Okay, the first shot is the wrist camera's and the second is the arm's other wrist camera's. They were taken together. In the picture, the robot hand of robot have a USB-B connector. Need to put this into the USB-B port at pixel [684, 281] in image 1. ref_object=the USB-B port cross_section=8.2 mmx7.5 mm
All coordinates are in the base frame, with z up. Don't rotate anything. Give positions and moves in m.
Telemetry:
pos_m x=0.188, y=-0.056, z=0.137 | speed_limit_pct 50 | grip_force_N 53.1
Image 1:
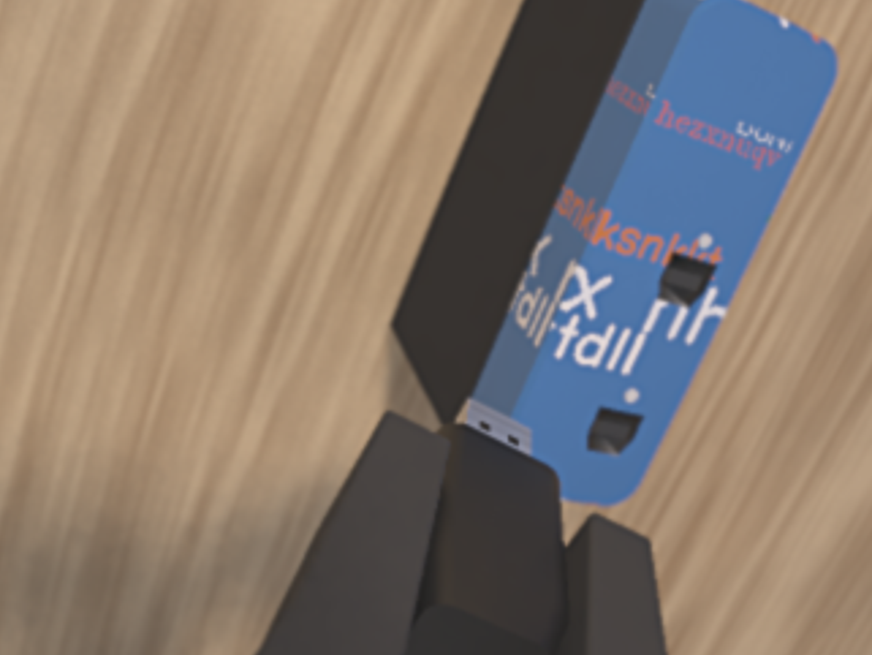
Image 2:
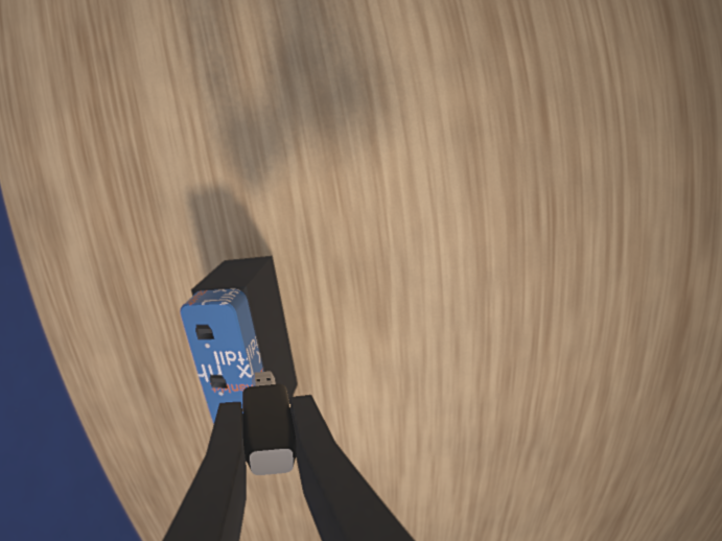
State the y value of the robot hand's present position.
-0.056
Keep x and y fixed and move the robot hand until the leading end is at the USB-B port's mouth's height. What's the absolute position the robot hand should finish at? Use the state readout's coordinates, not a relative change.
x=0.188, y=-0.056, z=0.113
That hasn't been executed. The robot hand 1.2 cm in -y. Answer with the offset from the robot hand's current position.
x=0.000, y=-0.012, z=0.000
